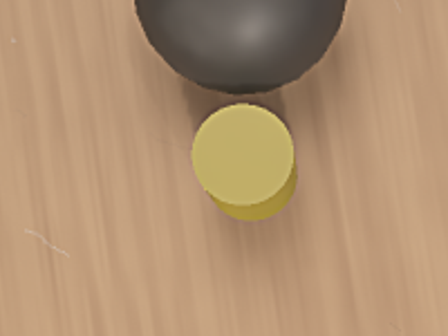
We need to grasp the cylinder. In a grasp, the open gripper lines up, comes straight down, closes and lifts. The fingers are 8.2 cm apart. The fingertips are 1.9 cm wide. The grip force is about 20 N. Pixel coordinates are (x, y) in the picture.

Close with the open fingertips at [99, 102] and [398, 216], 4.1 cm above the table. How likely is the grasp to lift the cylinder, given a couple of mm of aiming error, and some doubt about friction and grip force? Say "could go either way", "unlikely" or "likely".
unlikely
